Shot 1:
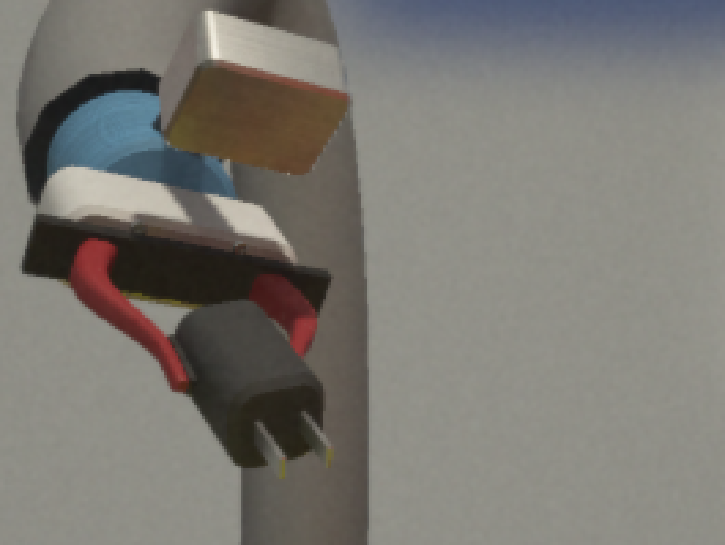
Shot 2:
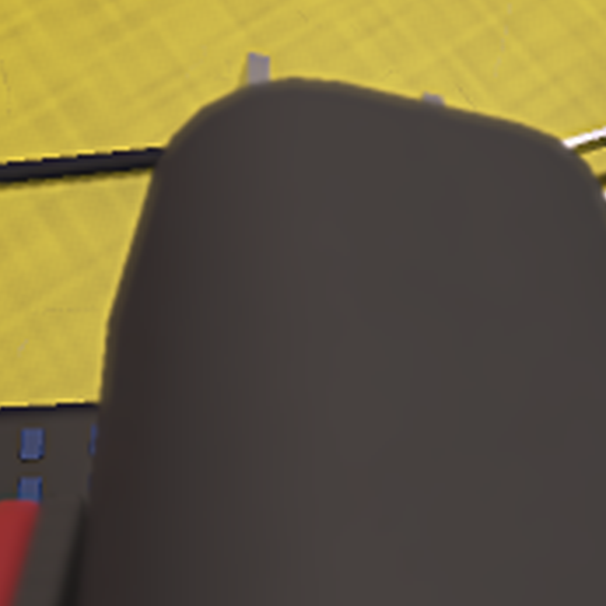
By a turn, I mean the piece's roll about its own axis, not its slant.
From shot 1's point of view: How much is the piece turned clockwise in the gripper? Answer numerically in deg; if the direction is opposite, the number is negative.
-18

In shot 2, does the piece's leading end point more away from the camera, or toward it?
Away

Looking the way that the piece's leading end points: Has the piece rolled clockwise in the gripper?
Yes

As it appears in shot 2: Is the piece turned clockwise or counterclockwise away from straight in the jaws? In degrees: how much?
18 deg clockwise
